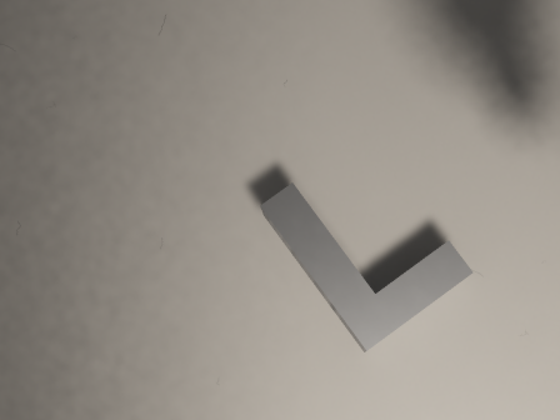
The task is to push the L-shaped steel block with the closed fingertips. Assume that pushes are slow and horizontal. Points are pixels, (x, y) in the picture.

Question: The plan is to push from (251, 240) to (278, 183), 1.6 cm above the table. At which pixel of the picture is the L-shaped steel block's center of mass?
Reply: (360, 274)

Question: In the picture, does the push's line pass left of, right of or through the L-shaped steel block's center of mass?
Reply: Left of it

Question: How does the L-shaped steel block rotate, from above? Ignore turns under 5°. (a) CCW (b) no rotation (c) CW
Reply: c
